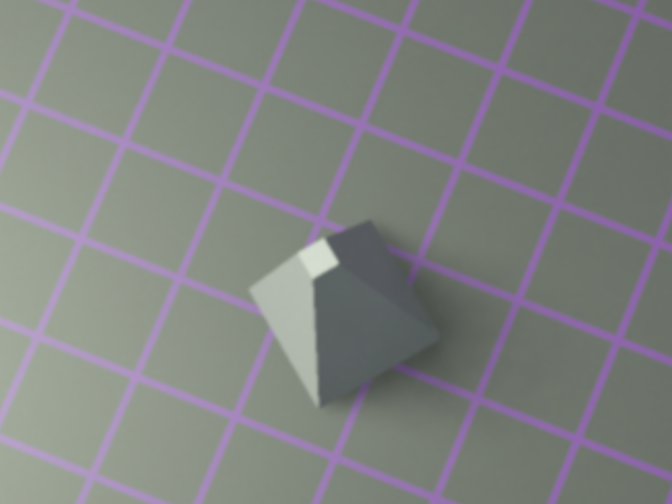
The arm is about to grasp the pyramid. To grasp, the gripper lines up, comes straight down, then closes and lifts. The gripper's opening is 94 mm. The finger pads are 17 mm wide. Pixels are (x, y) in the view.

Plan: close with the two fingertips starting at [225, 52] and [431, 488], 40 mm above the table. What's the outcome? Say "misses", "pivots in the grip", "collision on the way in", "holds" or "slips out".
holds
